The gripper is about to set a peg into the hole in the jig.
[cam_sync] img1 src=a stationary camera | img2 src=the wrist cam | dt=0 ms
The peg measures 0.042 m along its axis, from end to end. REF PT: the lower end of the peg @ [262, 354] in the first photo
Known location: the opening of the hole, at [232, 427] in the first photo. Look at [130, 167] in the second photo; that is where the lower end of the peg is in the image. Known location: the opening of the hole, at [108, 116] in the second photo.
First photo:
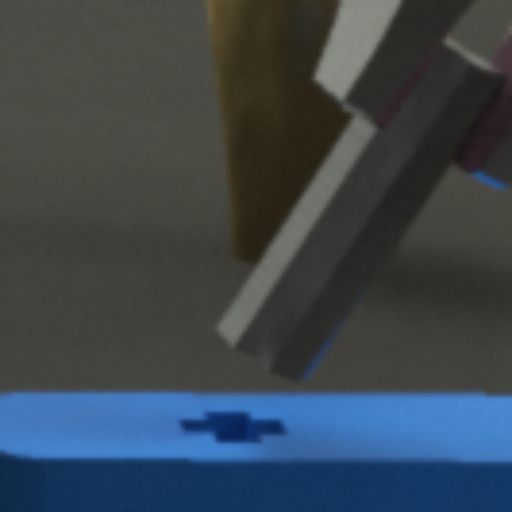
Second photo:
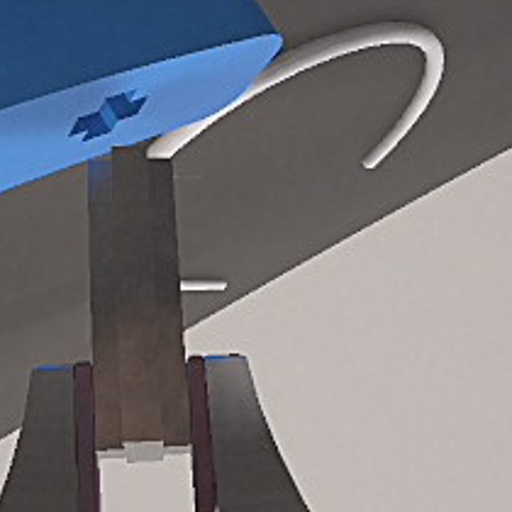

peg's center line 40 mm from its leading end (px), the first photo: [451, 67]
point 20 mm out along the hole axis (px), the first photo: [244, 269]
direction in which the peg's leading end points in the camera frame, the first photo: [-0.48, 0.78, 0.40]
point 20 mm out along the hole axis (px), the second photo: [172, 225]
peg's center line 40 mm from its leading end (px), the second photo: [143, 436]
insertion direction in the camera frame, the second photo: [-0.50, -0.87, 0.00]
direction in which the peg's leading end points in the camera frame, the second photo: [-0.08, -0.96, 0.25]
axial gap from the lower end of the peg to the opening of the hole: 9.9 mm
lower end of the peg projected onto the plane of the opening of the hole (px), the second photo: [98, 113]
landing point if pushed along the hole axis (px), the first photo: [255, 432]

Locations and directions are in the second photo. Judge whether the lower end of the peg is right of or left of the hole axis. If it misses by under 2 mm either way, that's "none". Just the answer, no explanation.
none

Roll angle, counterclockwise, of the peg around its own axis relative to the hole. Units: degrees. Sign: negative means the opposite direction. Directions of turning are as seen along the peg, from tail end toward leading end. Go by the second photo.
20

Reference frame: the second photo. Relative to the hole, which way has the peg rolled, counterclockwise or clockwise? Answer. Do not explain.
counterclockwise

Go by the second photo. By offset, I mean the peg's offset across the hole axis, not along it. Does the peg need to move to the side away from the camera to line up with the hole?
Yes

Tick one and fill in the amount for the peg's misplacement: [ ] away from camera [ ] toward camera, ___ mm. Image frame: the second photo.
Toward camera, 3.1 mm

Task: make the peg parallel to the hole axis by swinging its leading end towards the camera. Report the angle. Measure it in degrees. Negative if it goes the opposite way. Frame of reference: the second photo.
18

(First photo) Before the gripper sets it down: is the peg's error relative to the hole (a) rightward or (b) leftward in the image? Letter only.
a

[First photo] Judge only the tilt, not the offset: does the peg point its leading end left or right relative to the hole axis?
left

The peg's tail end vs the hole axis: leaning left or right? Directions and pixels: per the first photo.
right
